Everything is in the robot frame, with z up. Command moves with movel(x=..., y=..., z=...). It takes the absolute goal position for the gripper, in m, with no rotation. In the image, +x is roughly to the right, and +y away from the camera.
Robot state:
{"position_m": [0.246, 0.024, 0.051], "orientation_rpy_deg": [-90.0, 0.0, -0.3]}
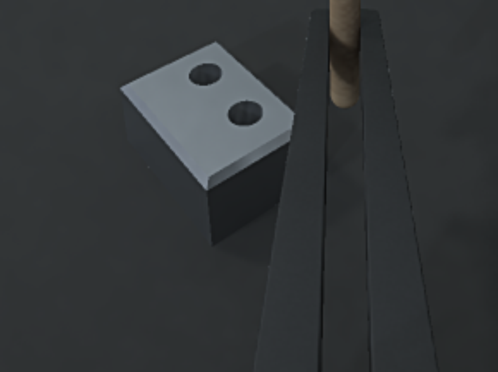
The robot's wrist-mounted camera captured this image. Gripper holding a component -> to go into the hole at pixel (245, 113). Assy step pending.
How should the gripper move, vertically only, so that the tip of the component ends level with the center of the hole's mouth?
movel(x=0.246, y=0.024, z=0.041)
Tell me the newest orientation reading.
[-90.0, 0.0, -0.3]
